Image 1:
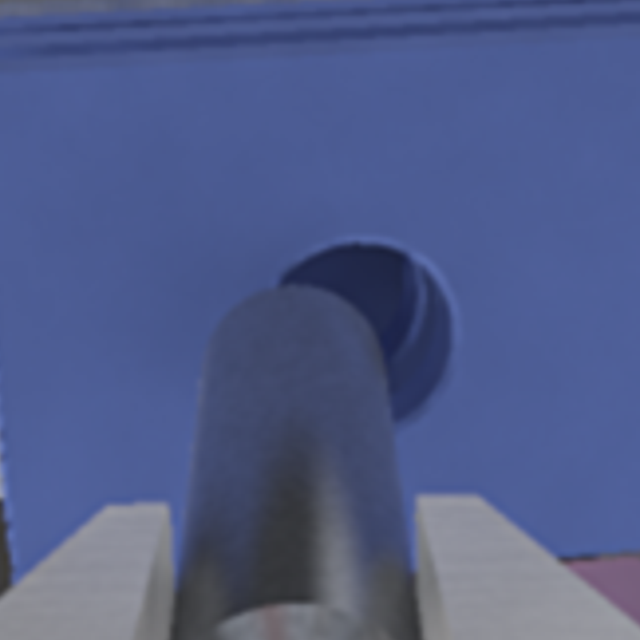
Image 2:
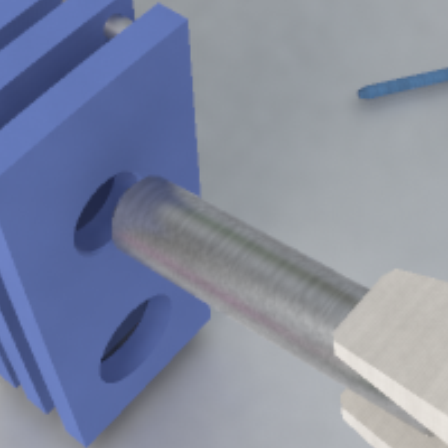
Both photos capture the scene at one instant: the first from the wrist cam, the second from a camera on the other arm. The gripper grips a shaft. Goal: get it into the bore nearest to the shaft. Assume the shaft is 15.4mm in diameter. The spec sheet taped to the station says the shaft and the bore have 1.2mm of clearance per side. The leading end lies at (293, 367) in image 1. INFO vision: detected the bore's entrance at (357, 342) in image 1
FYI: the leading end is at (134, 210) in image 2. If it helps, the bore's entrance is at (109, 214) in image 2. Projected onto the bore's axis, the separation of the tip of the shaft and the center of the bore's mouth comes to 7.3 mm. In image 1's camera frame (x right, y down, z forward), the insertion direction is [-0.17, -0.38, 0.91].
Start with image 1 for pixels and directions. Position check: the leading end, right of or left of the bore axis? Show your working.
Leading end at (293, 367), bore at (357, 342)
Gap along the axis ≈ 7.3 mm
Pushed straight in, it lands at (279, 343)
Its miss has a component of 78.3 px left
Scale that way ≈ 11.15 px/mm
Offset = 78.3 / 11.15 = 7.0 mm
Answer: Left
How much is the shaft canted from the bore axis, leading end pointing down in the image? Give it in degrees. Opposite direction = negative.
0
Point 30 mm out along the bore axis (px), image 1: (434, 452)
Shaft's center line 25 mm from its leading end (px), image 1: (294, 467)
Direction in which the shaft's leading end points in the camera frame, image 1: [0.00, -0.39, 0.92]
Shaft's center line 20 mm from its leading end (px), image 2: (217, 257)
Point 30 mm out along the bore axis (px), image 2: (230, 299)
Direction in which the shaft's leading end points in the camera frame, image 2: [-0.78, -0.44, 0.45]
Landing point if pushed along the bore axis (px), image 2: (106, 190)
